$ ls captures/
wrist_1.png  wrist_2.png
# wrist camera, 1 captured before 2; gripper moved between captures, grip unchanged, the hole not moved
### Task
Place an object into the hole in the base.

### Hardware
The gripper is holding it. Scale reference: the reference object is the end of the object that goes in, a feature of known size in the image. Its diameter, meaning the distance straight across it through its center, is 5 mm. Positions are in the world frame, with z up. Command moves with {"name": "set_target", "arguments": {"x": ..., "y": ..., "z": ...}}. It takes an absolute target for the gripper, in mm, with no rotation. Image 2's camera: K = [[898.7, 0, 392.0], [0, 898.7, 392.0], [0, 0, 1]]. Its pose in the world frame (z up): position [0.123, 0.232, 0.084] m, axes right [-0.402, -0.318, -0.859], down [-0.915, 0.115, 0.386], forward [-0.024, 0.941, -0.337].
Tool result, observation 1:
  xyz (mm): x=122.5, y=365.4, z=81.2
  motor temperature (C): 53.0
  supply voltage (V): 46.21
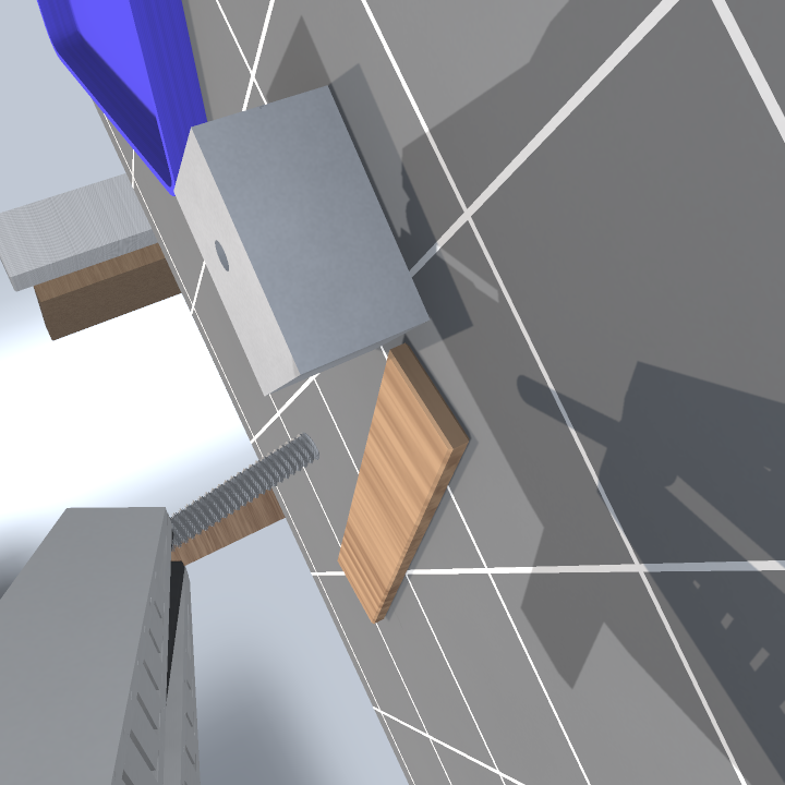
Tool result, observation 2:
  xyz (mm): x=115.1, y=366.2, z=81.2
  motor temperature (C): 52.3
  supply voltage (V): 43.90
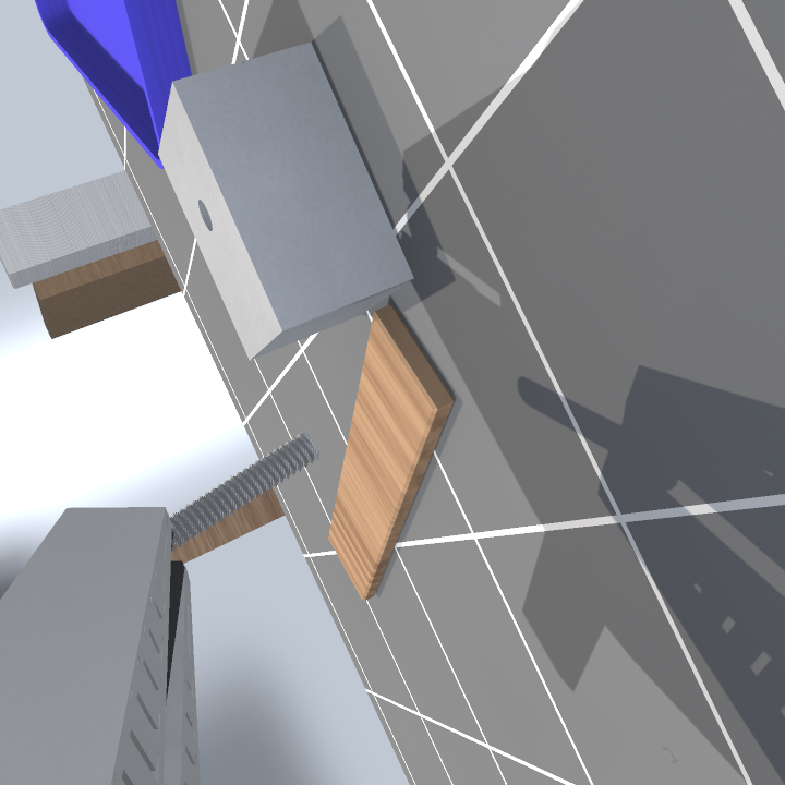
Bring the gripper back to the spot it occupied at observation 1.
{"name": "set_target", "arguments": {"x": 122.5, "y": 365.4, "z": 81.2}}
